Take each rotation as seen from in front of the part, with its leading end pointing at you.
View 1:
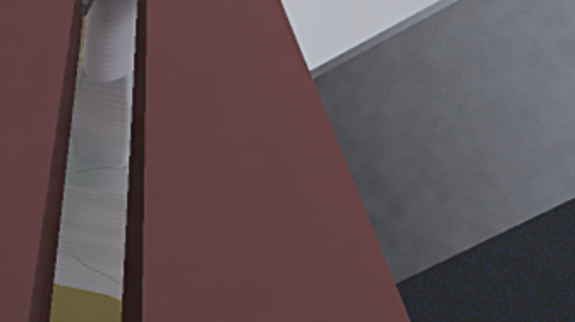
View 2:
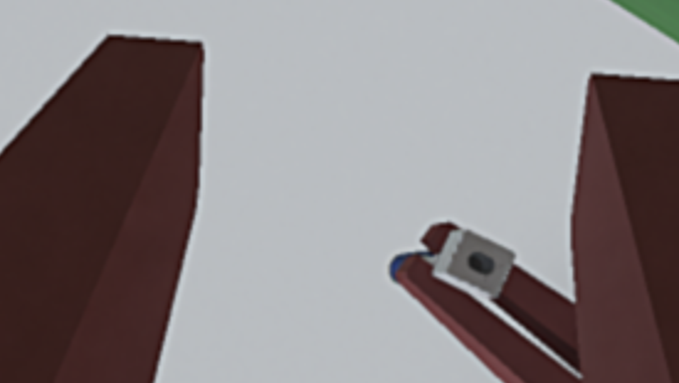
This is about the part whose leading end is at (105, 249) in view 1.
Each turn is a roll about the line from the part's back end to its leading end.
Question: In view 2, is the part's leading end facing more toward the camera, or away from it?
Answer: Toward
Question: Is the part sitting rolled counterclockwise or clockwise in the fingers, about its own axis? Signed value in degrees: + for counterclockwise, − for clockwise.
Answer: 12
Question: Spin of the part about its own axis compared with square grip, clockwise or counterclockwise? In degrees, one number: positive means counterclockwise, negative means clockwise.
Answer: 12
